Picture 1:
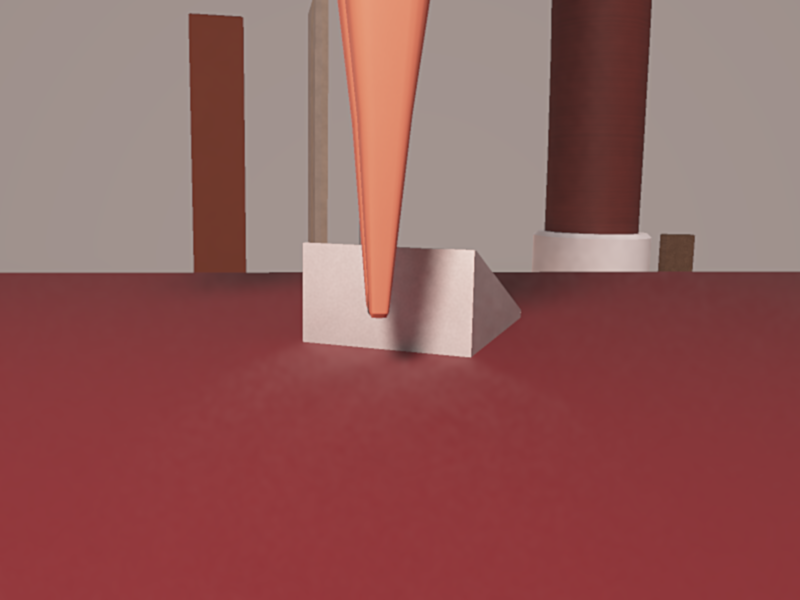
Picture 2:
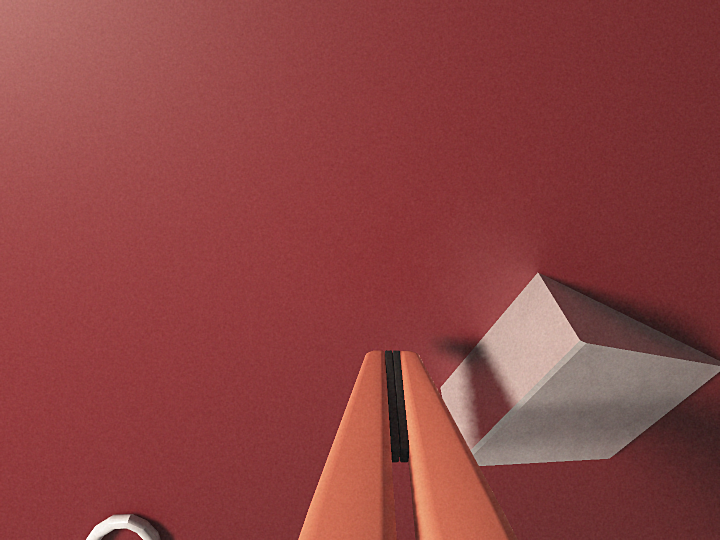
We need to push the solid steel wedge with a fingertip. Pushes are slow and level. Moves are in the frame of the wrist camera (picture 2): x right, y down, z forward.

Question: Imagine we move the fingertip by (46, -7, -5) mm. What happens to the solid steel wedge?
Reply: It slides, and turns clockwise by about 20° (seen from above).
